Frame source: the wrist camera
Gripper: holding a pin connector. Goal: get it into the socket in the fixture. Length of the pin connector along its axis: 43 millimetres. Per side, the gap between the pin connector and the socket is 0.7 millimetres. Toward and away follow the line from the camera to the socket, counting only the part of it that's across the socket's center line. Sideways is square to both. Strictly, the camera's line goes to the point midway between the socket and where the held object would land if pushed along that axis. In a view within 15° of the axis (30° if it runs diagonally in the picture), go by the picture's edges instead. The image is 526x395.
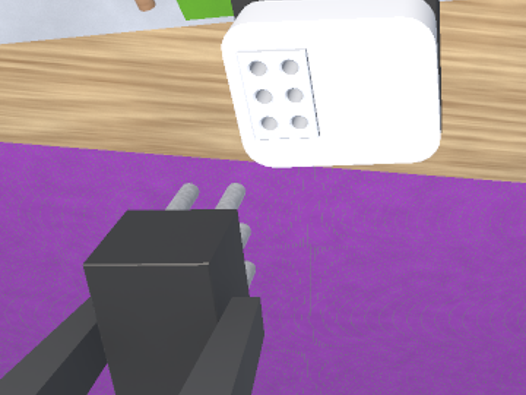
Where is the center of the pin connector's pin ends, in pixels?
[219, 230]
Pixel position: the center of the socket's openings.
[278, 97]
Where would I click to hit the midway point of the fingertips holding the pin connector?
[181, 311]
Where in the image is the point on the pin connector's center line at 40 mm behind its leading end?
[165, 330]
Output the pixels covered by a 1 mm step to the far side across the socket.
2.2
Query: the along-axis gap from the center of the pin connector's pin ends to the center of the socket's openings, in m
0.0877 m
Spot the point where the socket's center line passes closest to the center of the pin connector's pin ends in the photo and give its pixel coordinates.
[214, 251]
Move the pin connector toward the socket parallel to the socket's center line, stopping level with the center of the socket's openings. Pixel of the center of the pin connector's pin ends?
[283, 80]
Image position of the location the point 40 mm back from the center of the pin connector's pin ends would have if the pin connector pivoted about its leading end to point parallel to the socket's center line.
[168, 350]
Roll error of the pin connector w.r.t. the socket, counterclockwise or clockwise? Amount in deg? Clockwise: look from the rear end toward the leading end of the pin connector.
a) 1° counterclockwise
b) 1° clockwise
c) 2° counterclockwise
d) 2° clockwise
d
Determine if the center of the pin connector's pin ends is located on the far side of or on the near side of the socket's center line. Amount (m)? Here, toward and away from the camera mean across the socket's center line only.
near side, 0.0077 m
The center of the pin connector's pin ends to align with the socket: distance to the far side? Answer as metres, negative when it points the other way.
+0.0077
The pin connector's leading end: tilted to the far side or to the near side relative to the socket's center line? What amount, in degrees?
far side, 8°
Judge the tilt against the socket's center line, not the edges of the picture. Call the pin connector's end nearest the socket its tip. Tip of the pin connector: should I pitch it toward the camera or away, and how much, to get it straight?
Toward, 8°
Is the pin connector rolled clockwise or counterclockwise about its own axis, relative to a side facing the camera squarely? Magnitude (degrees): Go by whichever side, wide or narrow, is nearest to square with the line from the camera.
counterclockwise, 31°
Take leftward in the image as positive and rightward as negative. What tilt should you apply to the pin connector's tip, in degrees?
3°
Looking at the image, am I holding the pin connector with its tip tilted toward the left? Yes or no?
No
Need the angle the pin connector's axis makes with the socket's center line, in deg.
8°
